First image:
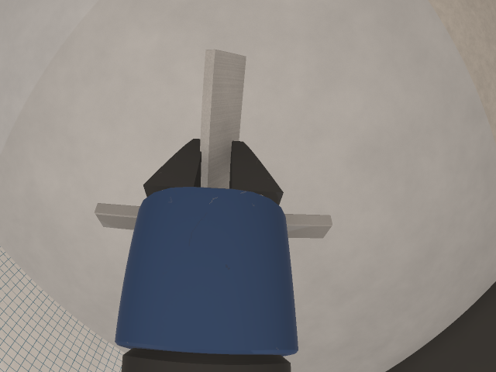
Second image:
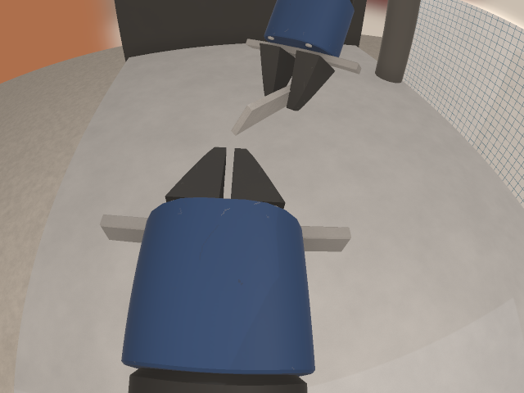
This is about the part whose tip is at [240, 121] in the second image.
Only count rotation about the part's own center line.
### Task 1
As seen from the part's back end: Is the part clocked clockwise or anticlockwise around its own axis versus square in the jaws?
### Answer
Anticlockwise
